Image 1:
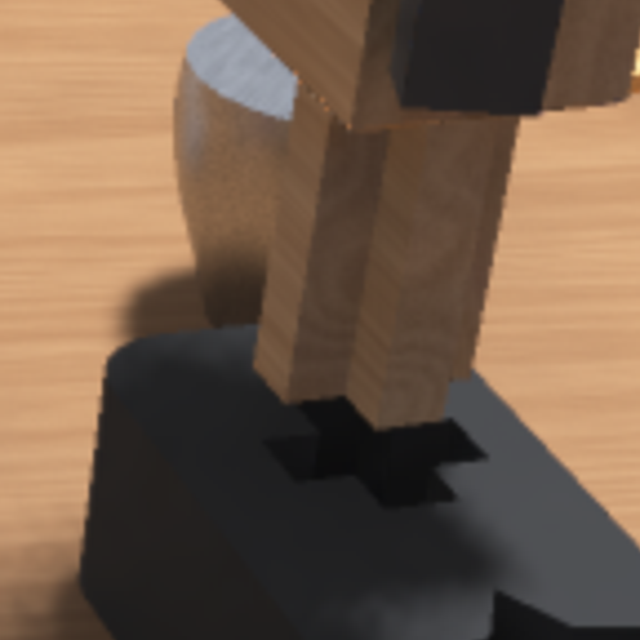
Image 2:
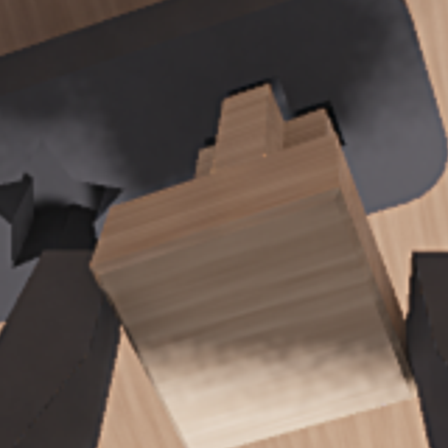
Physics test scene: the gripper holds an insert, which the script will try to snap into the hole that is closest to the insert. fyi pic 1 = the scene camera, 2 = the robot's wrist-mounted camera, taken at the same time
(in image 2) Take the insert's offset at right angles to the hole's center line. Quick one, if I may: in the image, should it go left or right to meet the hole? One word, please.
right
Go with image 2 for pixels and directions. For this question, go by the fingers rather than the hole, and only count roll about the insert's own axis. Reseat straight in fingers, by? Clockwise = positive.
+21°
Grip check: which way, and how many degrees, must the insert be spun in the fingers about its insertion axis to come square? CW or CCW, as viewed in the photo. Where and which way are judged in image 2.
CW 21°
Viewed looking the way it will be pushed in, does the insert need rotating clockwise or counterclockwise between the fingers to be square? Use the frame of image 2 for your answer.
clockwise
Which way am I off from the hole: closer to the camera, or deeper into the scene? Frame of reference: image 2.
Closer to the camera.
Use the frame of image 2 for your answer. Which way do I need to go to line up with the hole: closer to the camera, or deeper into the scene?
Deeper into the scene.
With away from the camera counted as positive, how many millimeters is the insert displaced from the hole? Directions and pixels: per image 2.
-3.2 mm
